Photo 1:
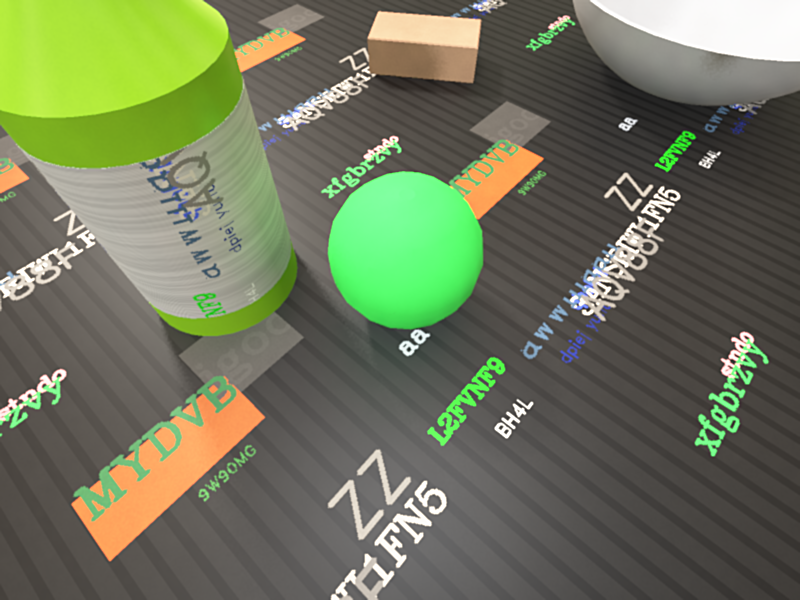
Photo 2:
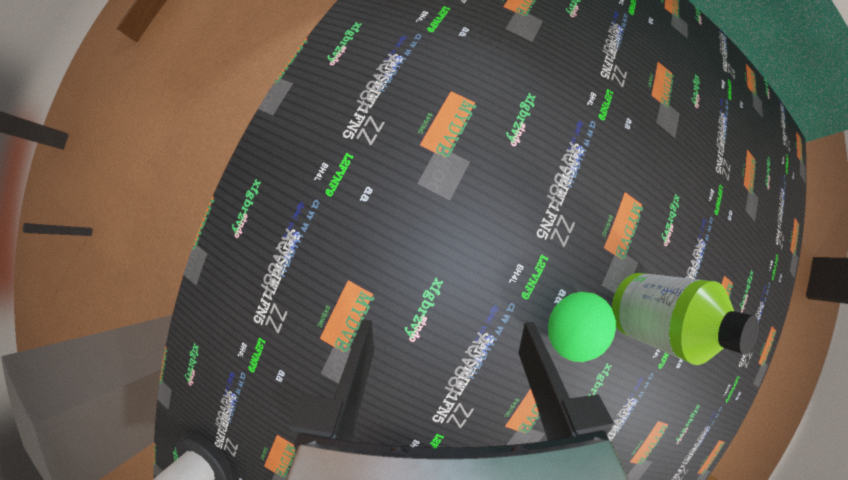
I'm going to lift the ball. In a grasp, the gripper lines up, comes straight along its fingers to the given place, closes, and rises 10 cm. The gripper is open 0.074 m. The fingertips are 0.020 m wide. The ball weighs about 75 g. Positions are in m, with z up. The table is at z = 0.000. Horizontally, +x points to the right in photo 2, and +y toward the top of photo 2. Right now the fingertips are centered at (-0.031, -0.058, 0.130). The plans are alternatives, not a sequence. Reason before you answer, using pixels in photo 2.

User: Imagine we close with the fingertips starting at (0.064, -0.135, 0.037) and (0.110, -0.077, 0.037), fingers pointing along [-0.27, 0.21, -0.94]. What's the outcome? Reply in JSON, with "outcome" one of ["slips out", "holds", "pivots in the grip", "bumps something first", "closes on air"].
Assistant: Open fingertips: (547, 385) and (599, 318)
Their height above the table: 0.037 m
Way in: a finger hits the ball at (612, 323).
Answer: {"outcome": "bumps something first"}

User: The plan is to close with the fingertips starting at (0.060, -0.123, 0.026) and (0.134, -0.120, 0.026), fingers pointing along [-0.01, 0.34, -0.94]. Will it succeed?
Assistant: Open fingertips: (541, 368) and (610, 356)
Their height above the table: 0.026 m
Way in: clear.
The fingers overlap it by 0.009 m from their tips.
They only catch its edge, so the first finger pushes it aside.
Answer: No.
